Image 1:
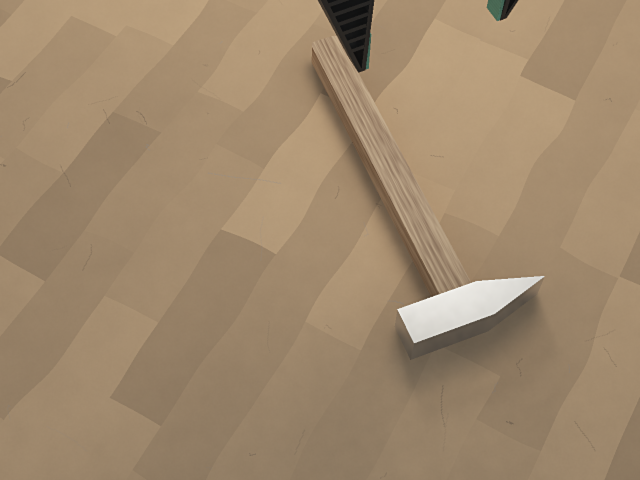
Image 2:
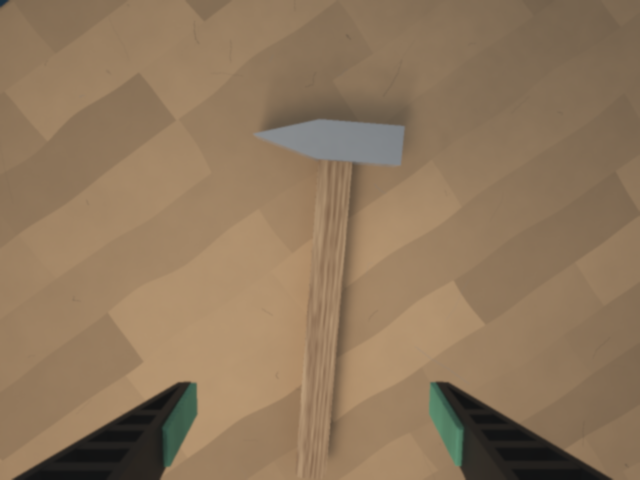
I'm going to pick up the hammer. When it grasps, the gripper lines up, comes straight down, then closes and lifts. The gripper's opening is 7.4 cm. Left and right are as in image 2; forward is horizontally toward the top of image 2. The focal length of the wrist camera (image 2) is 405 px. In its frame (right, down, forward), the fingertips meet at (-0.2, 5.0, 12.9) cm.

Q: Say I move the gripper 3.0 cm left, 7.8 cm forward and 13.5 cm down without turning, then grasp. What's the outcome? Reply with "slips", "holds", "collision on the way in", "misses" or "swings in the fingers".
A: collision on the way in
